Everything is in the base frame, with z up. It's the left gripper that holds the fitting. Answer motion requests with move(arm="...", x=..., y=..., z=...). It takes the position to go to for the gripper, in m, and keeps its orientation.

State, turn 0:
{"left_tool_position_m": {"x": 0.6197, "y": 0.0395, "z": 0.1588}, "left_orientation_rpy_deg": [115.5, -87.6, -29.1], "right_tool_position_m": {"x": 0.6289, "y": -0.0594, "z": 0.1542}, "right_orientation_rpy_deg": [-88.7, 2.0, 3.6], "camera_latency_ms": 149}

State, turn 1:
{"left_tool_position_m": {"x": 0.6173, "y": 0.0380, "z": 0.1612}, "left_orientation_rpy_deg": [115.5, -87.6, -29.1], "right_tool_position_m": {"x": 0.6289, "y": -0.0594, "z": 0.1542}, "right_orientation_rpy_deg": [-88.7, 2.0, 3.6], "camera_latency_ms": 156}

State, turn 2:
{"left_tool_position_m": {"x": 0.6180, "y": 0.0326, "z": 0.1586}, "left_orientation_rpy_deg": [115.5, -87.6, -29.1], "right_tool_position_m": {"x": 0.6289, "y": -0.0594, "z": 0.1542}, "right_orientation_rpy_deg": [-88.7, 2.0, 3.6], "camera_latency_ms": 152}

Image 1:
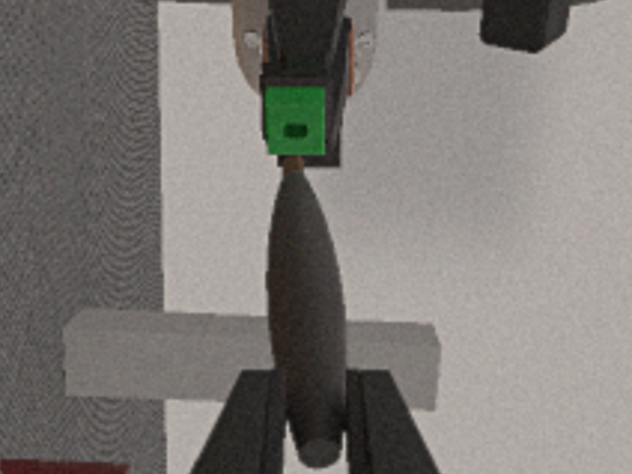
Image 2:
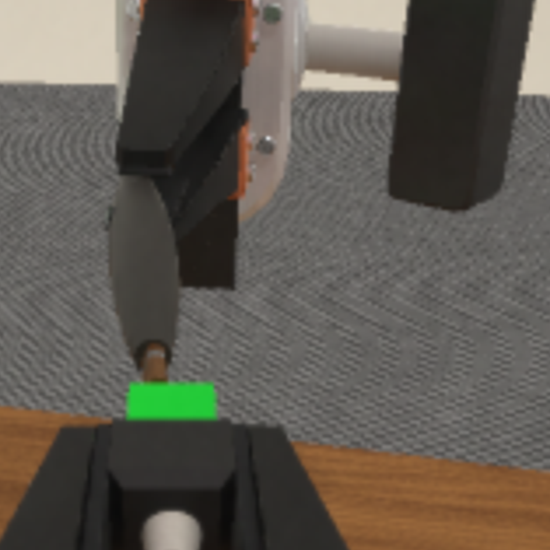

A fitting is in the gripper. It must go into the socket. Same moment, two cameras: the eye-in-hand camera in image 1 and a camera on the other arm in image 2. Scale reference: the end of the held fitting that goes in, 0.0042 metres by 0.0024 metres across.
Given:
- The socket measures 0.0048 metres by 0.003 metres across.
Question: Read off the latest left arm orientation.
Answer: [115.5, -87.6, -29.1]
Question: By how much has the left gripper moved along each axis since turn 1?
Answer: {"x": 0.0007, "y": -0.0054, "z": -0.0026}
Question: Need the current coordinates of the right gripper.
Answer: {"x": 0.6289, "y": -0.0594, "z": 0.1542}
